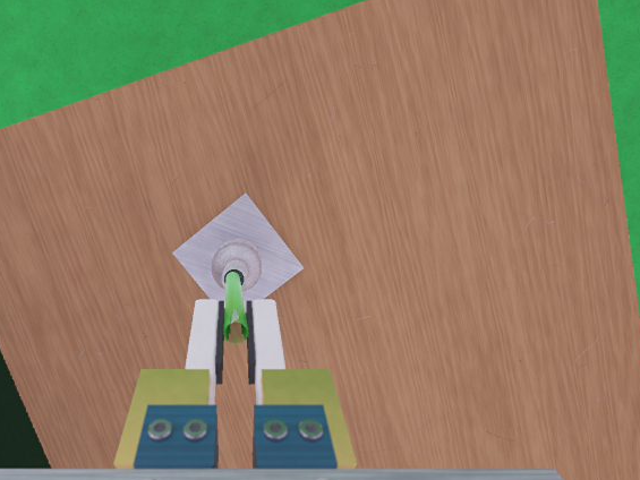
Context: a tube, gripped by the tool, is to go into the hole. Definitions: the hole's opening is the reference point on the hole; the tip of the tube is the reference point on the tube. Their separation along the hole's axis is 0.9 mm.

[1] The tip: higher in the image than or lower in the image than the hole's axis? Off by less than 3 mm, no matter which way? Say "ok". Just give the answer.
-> ok

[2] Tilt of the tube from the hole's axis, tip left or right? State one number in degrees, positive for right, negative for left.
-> -3

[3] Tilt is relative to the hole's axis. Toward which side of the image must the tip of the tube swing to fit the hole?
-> Right

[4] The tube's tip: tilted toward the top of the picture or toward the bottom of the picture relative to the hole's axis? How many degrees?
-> 0°
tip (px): (232, 278)
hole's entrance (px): (234, 279)
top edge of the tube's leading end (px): (232, 271)
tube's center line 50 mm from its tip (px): (234, 298)
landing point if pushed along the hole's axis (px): (232, 278)
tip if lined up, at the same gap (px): (234, 279)
